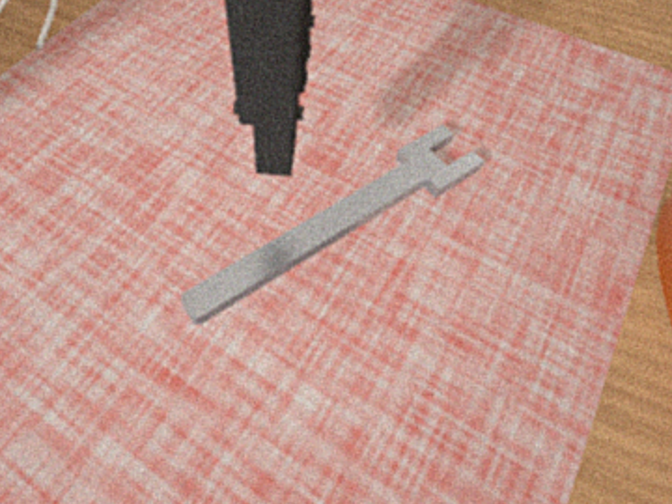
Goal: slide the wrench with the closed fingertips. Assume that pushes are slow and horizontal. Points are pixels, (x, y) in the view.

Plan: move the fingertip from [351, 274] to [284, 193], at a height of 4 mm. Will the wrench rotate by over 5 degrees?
Yes.
